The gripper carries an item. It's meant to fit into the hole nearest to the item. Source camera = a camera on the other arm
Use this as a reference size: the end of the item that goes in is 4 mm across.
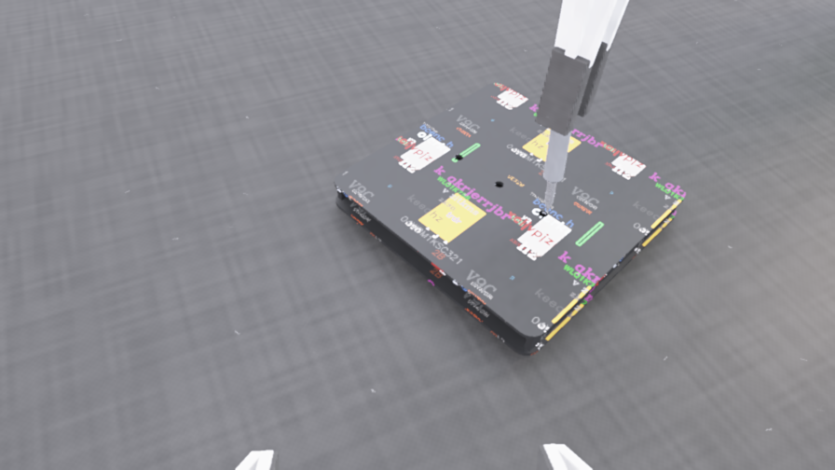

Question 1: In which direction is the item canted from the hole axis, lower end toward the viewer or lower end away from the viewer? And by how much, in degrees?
4° toward

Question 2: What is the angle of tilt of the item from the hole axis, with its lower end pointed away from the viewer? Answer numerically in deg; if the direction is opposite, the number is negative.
-4

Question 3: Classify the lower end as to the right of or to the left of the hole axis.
Right

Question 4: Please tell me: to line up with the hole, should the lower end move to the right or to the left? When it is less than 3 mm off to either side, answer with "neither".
neither

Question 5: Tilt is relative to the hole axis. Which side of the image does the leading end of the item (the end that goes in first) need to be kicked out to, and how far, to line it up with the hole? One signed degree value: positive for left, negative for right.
5°

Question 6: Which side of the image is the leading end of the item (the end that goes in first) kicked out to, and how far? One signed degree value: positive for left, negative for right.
-5°
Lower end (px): [547, 211]
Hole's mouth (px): [543, 213]
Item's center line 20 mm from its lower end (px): [552, 177]
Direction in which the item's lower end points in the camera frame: [0.02, 0.73, 0.69]
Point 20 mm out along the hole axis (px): [551, 182]
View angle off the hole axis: 46°
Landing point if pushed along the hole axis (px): [546, 213]
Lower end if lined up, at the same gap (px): [543, 211]
